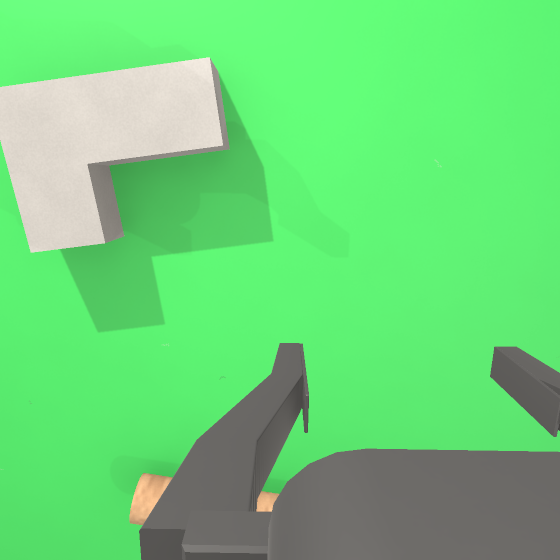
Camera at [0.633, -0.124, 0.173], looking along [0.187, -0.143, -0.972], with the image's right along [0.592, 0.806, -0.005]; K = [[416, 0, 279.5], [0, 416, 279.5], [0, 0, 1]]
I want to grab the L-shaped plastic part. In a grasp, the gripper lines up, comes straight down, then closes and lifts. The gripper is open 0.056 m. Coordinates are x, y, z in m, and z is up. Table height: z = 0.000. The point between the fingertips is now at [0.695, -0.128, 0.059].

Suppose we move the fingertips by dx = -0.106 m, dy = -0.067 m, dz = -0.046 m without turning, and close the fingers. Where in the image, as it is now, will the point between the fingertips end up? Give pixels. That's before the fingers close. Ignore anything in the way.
[62, 196]

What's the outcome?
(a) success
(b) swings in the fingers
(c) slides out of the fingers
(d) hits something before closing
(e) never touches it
a

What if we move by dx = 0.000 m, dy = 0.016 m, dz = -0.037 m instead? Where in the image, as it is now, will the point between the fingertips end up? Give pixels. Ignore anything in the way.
[406, 295]

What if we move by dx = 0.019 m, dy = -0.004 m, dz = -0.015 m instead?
[404, 390]

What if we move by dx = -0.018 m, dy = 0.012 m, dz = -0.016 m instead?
[384, 278]
